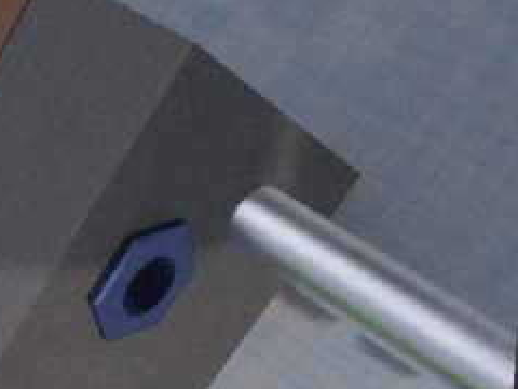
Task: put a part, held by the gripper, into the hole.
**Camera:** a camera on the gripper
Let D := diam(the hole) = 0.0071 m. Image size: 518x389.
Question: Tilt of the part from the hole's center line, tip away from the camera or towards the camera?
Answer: away
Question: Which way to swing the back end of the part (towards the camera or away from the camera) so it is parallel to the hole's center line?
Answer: away
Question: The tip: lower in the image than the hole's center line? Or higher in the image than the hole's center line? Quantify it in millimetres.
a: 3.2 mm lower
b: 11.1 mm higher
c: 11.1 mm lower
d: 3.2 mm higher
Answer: b
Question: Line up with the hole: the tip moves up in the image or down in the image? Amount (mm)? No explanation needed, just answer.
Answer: down, 11.1 mm
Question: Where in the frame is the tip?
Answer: (254, 217)
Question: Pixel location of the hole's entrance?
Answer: (149, 286)
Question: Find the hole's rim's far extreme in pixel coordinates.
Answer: (165, 295)
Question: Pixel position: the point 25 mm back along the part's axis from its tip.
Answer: (474, 358)
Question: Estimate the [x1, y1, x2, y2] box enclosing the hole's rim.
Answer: [123, 256, 175, 316]
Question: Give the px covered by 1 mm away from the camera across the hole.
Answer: 5.2
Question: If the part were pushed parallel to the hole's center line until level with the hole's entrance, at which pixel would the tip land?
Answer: (208, 188)
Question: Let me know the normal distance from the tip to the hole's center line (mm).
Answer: 11.3 mm
